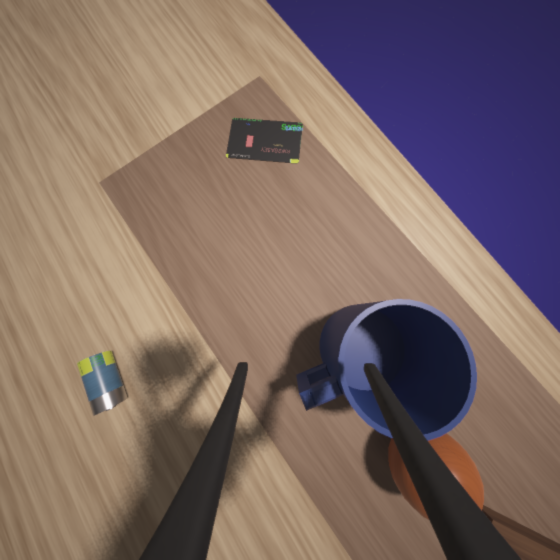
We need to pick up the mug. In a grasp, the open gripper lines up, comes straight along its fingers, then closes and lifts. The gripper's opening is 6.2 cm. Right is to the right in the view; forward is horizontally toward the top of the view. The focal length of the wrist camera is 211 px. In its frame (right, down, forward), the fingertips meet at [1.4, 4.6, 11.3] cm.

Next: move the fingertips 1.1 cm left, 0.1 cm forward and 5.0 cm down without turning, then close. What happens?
A finger hits the mug on the way in.
